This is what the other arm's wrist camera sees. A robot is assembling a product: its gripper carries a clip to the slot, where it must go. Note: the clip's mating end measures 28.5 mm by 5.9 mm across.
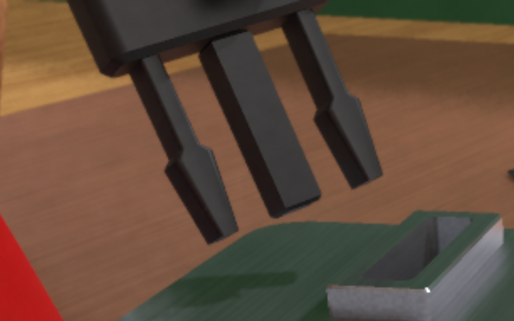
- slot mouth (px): [420, 246]
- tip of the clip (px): [297, 209]
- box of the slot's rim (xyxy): [357, 216, 475, 281]
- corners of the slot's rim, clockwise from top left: [357, 278], [428, 216], [475, 217], [411, 281]
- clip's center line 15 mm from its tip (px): [250, 102]
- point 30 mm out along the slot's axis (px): [402, 17]
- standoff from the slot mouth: 5.9 mm
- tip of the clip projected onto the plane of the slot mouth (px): [302, 252]
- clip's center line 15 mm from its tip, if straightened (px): [284, 95]

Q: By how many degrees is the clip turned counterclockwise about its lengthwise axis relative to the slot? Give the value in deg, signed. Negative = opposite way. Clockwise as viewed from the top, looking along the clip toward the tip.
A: -39

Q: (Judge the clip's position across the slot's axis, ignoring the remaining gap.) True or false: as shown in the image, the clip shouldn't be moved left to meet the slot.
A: True

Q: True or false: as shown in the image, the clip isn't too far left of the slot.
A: False

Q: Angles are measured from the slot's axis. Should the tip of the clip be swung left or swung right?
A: It should be swung left.

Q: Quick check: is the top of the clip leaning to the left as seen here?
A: Yes.

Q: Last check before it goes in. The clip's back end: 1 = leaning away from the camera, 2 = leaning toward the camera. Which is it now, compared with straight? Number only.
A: 1

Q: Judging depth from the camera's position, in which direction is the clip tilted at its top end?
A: Away from the camera's position
